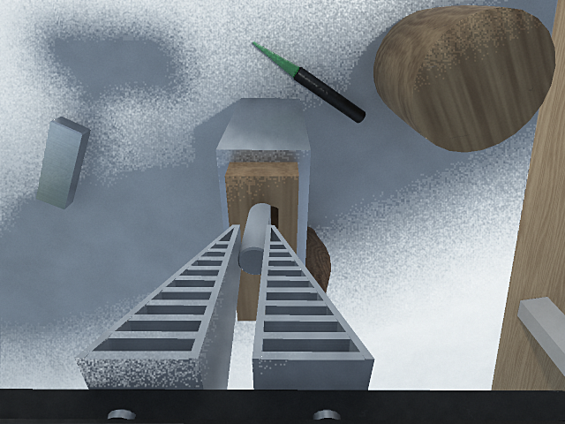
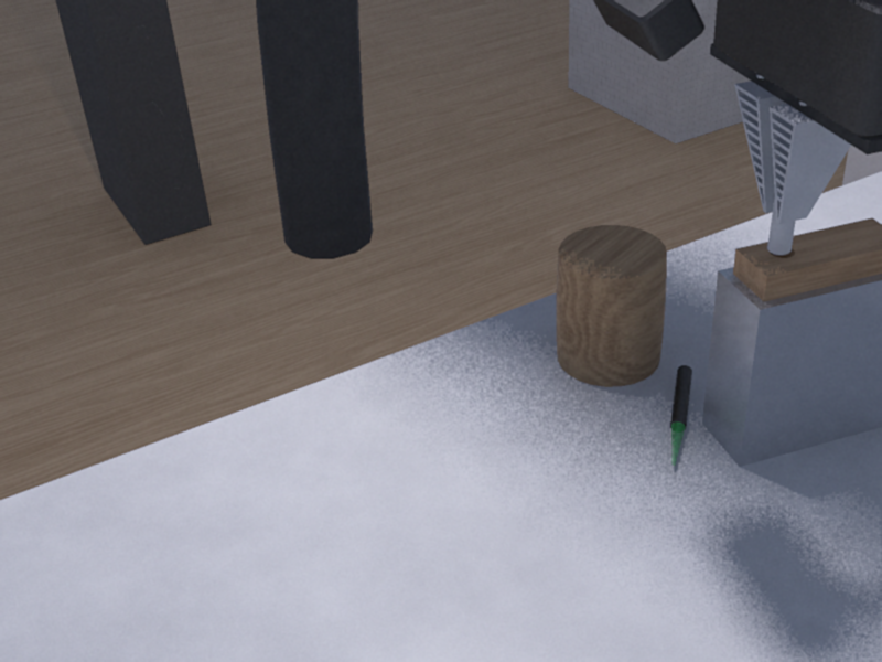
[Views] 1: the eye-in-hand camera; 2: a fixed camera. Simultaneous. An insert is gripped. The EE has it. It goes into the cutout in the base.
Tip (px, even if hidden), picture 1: [262, 214]
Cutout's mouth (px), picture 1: [269, 218]
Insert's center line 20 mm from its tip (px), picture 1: [258, 243]
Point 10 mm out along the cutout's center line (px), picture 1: [268, 231]
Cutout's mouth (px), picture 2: [782, 251]
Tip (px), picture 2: [779, 249]
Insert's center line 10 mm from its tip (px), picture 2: [781, 232]
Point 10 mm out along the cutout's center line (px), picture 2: [784, 234]
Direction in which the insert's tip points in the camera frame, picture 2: [0.06, 0.80, 0.60]
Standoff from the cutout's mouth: 3.6 mm
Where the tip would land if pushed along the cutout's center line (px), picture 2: [778, 255]
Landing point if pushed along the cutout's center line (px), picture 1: [263, 210]
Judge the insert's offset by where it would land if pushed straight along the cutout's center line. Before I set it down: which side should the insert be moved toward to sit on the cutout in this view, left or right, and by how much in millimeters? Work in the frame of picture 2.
Right, 1.7 millimeters
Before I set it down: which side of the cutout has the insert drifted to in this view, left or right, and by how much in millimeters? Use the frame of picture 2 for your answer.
Left, 1.7 millimeters
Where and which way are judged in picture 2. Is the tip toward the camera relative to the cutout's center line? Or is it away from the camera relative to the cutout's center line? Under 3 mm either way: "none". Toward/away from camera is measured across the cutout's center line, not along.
Toward
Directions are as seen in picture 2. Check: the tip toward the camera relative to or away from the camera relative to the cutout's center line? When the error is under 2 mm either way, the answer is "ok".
Toward
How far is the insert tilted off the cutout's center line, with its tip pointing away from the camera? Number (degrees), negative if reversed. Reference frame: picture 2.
2
